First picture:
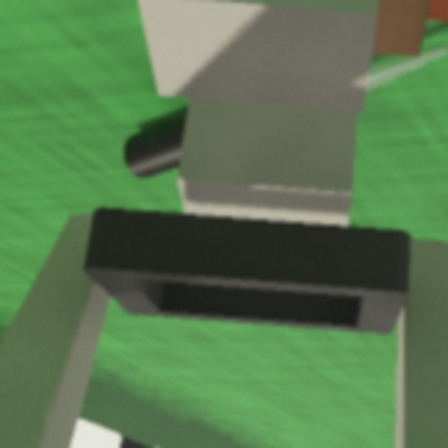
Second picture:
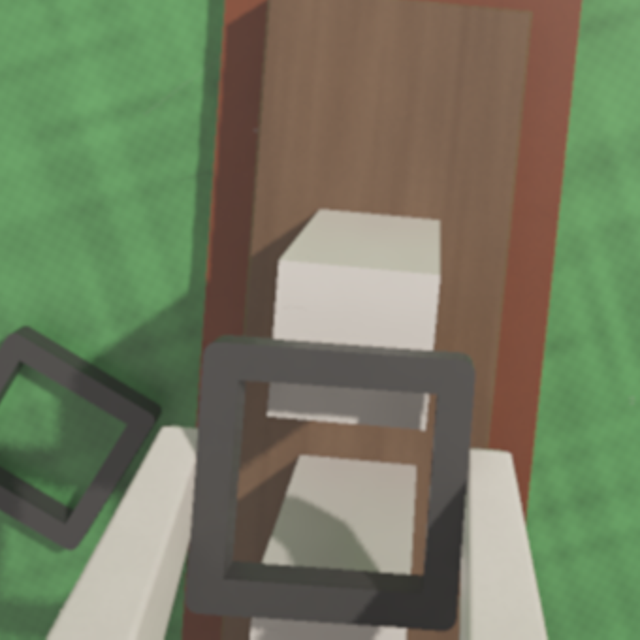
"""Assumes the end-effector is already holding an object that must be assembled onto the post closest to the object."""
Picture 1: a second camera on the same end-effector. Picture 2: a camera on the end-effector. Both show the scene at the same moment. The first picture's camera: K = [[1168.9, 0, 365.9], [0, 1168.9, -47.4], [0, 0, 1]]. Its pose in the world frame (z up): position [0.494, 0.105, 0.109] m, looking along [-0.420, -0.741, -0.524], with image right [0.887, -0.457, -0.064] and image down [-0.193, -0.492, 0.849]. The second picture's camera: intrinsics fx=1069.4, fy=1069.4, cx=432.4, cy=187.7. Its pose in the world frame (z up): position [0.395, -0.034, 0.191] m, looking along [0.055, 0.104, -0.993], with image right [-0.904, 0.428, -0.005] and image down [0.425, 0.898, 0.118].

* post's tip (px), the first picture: (266,214)
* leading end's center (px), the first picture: (259,248)
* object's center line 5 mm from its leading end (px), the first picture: (254,297)
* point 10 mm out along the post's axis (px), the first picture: (256,299)
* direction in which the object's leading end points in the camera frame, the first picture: [0.07, -0.90, 0.42]
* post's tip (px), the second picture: (352,346)
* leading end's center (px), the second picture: (334,472)
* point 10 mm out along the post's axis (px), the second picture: (345,369)
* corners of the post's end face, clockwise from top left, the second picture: (279,260), (439,275), (425,430), (267,415)
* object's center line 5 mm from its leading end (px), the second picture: (331,485)
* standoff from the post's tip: 8 mm
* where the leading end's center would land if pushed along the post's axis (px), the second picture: (341,447)
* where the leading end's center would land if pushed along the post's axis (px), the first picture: (268,175)
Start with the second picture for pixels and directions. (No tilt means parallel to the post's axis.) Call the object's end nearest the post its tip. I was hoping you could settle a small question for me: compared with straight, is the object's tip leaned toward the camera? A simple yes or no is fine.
No
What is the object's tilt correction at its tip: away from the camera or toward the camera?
The tip needs 6° toward the camera.
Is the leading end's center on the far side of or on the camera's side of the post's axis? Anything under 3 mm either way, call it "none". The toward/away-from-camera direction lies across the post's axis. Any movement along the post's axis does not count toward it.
far side
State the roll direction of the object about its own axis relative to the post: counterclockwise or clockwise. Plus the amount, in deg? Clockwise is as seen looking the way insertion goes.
counterclockwise, 1 degree
